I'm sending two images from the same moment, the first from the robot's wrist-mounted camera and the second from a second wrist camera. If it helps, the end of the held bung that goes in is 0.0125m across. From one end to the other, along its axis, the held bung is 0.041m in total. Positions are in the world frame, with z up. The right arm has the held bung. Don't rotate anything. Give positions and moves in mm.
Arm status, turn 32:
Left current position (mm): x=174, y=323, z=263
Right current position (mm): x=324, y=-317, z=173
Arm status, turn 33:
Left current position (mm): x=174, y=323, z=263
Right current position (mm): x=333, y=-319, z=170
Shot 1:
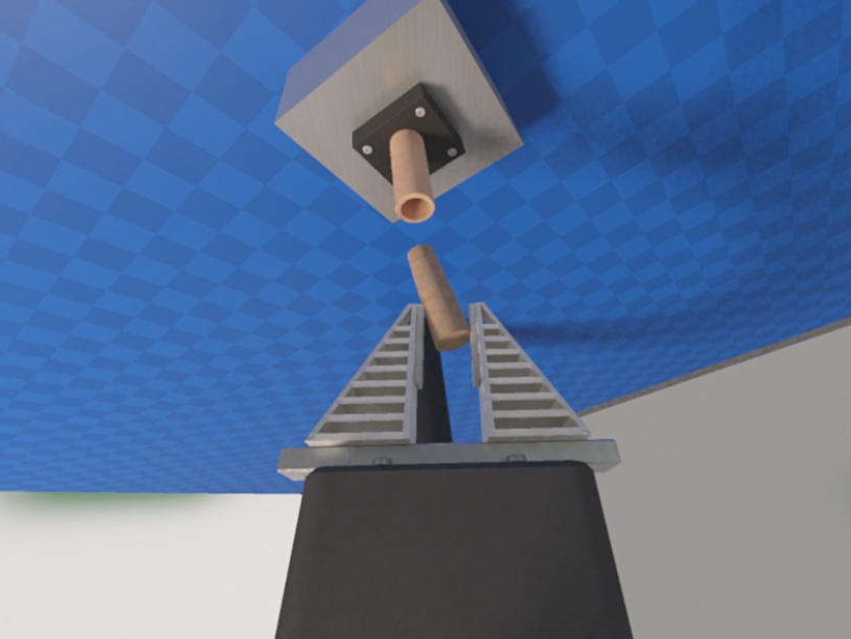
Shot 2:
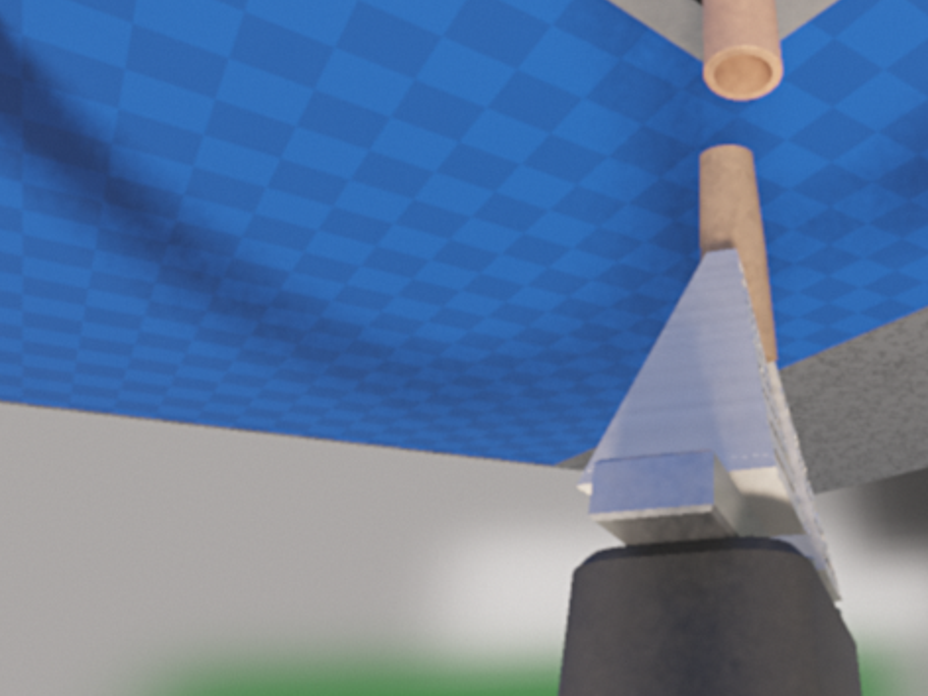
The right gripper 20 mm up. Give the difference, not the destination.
x=0, y=0, z=20
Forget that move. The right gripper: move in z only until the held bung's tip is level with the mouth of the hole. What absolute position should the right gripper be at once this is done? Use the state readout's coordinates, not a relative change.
x=333, y=-319, z=148
